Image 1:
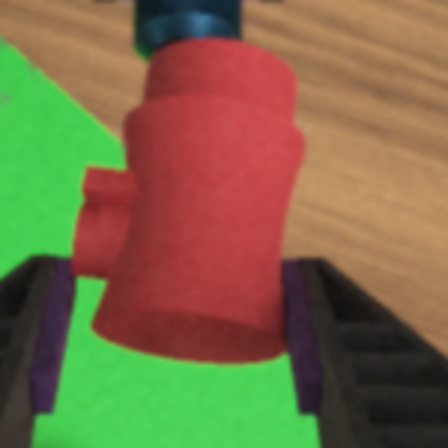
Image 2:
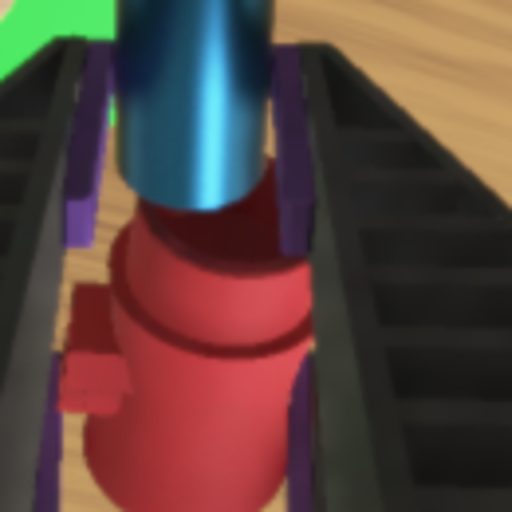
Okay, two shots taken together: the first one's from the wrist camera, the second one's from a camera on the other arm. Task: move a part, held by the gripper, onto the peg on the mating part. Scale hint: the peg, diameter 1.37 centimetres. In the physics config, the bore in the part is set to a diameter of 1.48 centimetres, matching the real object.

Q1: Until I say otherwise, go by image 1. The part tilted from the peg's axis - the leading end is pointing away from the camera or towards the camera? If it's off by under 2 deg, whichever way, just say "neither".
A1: neither

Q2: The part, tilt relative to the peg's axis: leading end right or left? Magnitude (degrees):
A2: 7 deg right
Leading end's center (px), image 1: [222, 77]
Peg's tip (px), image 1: [187, 58]
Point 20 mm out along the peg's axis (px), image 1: [186, 209]
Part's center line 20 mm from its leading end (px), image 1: [202, 230]
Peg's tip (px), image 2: [189, 175]
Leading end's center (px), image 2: [234, 205]
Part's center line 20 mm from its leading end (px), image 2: [203, 357]
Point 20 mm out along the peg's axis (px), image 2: [185, 331]
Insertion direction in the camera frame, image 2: [0.04, -0.85, -0.52]
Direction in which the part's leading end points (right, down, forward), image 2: [0.16, -0.85, -0.51]
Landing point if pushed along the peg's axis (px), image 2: [236, 180]
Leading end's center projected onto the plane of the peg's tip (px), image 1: [222, 55]

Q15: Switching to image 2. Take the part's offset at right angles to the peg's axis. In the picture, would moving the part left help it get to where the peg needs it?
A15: Yes
